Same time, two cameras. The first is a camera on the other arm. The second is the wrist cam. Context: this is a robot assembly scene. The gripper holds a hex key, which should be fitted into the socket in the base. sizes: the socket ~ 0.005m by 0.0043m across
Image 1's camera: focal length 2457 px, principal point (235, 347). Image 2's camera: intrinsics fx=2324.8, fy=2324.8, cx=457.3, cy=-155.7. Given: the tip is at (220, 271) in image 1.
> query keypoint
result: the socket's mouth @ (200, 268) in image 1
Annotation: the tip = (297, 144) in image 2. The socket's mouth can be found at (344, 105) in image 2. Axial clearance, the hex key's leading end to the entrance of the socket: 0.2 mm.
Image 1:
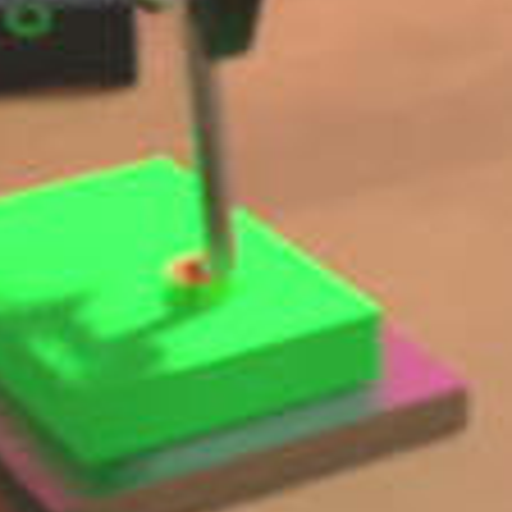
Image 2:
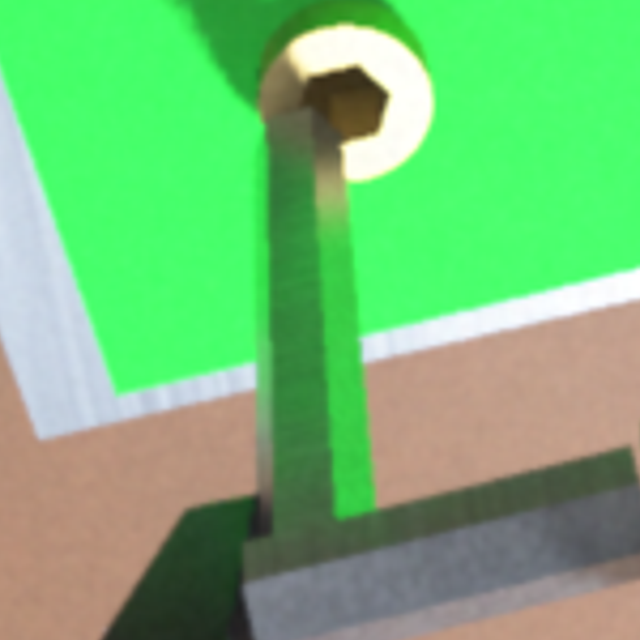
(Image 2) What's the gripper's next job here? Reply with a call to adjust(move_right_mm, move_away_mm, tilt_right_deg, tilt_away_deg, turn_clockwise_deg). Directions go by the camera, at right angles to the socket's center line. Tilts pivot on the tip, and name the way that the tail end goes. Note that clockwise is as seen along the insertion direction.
adjust(2.3, -2.0, -1, 2, 0)
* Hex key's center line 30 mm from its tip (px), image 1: (196, 38)
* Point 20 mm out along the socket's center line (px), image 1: (190, 116)
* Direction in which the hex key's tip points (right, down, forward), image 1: [0.09, 0.90, 0.44]
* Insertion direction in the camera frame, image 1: [0.05, 0.89, 0.45]
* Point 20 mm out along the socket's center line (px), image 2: (352, 335)
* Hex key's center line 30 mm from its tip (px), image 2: (316, 513)
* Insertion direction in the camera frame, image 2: [-0.06, -0.37, 0.93]
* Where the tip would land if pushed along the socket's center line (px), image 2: (298, 142)
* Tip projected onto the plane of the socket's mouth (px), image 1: (221, 273)

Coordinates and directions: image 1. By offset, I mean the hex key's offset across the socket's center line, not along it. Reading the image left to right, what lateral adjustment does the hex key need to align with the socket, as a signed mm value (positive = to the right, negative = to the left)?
-2.5 mm

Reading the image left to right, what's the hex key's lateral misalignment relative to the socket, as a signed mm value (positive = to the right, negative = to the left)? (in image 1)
+2.5 mm
